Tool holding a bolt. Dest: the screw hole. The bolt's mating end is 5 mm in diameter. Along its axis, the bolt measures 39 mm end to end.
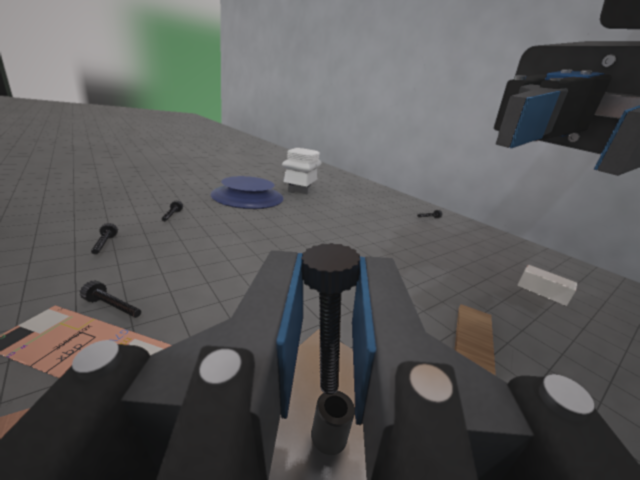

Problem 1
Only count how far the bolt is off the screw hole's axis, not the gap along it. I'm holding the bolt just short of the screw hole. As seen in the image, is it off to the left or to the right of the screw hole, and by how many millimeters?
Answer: To the left, 3 mm
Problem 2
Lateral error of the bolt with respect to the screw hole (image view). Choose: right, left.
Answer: Left
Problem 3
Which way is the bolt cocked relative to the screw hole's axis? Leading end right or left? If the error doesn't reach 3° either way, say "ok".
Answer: right
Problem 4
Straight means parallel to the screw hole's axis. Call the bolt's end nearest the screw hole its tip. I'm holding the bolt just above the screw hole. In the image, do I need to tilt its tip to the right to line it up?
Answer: No
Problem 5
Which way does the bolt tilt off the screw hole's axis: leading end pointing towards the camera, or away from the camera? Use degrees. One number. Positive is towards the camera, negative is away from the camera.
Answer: -2
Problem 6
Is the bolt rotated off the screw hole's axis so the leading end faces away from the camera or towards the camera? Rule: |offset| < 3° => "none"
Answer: none
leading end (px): [329, 386]
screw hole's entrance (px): [336, 406]
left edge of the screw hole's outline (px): [324, 402]
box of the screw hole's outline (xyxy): [324, 395, 347, 418]
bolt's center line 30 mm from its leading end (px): [330, 291]
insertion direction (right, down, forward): [-0.13, 0.90, 0.42]
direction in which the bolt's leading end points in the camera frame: [0.01, 0.90, 0.43]
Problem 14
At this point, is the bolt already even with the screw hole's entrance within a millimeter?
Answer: no
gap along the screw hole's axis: 7 mm
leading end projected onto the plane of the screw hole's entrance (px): [325, 403]
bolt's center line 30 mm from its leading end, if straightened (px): [349, 291]
